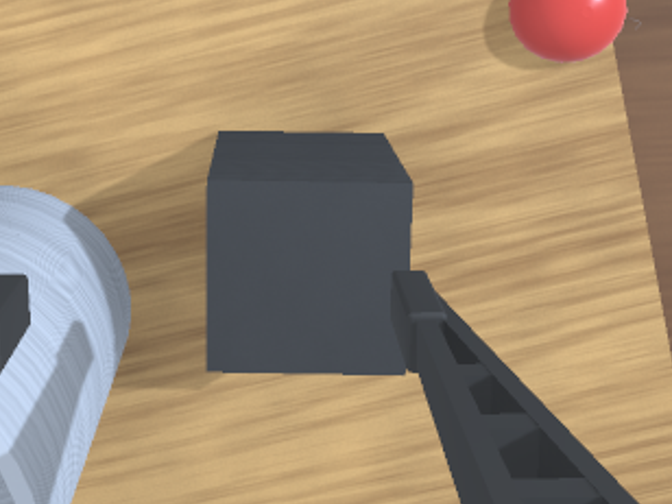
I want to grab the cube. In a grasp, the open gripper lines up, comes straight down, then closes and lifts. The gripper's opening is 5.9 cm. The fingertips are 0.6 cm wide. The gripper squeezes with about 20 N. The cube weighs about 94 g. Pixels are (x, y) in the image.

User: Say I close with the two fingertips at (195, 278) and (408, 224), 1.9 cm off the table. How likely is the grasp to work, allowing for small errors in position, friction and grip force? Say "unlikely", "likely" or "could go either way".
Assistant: likely
